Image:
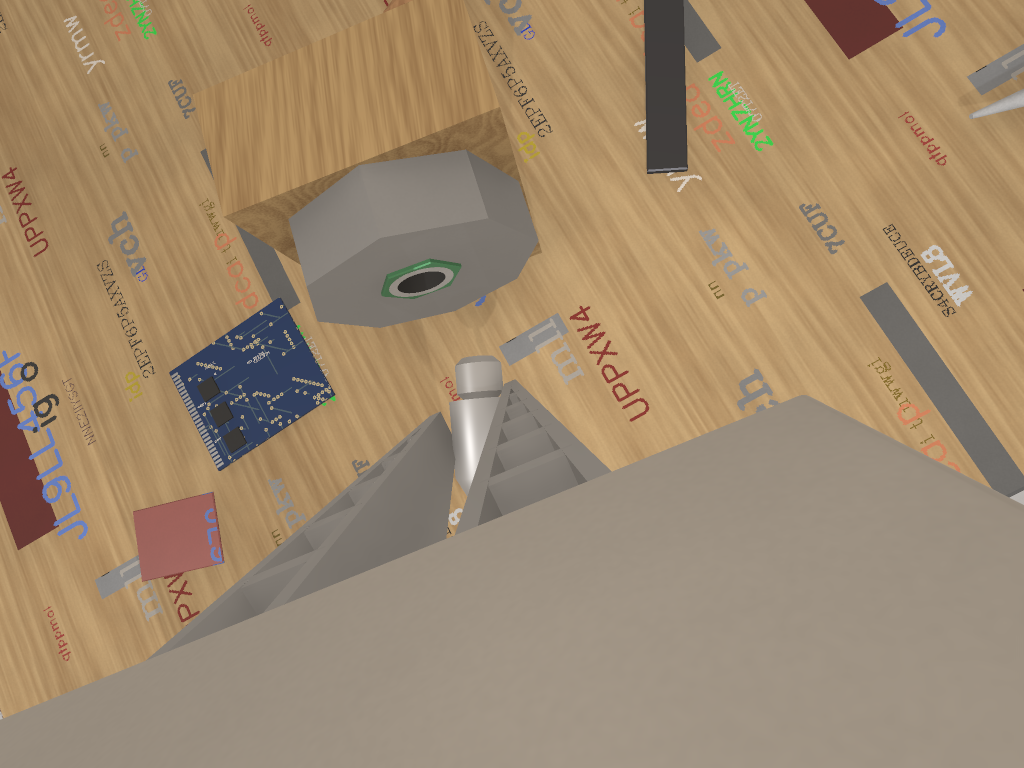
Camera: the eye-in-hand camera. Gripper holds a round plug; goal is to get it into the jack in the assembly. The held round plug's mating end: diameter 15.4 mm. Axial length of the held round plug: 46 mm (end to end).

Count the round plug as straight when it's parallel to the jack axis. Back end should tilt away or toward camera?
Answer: toward
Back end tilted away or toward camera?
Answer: away
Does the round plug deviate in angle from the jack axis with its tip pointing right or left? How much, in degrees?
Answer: Right, 12 degrees
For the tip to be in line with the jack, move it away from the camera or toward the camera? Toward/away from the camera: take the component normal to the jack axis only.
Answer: Toward
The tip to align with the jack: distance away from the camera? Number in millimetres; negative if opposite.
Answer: -10.6
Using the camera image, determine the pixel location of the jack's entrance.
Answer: (421, 282)
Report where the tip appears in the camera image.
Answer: (477, 357)
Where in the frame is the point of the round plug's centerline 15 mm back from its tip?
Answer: (481, 402)
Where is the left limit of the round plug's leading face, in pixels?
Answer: (461, 359)
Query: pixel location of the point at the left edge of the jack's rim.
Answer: (397, 289)
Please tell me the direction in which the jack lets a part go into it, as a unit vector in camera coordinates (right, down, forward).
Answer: [-0.30, -0.94, 0.15]
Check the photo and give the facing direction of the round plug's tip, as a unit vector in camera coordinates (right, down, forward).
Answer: [-0.09, -0.99, 0.06]
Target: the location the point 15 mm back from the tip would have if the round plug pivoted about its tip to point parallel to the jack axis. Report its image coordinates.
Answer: (490, 400)
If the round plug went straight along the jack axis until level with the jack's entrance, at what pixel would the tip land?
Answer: (454, 285)
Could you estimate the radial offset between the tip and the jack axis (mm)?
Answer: 14.6 mm
